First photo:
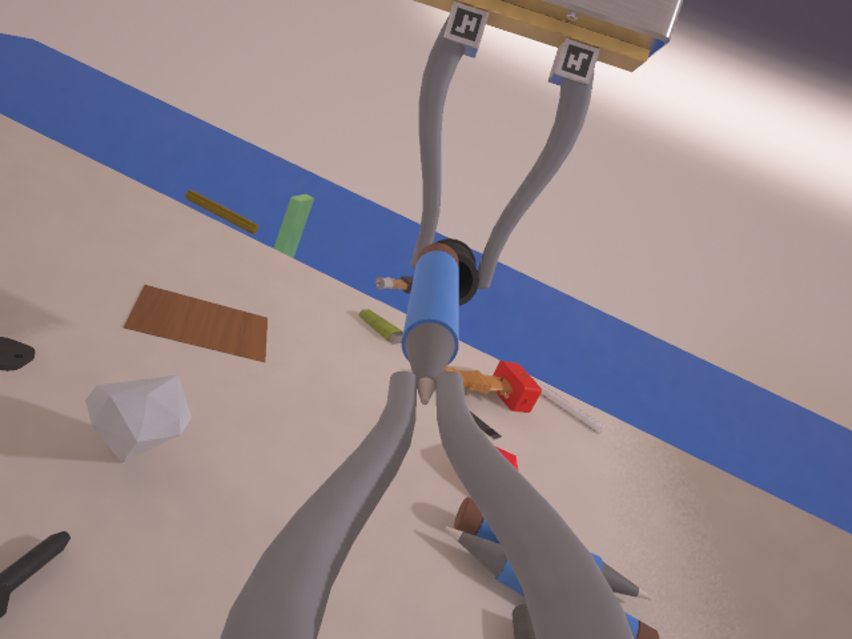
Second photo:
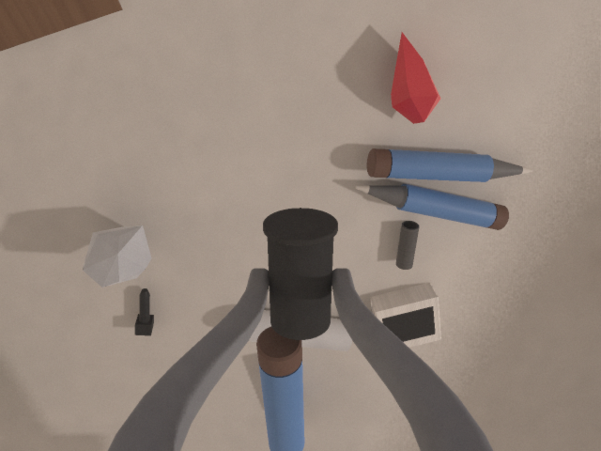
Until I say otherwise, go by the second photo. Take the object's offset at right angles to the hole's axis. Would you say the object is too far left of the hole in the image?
Yes
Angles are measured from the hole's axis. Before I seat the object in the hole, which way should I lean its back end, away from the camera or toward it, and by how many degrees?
Toward the camera, by 11 degrees.
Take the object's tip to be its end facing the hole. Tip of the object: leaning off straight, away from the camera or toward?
Toward
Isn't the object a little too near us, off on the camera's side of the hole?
Yes
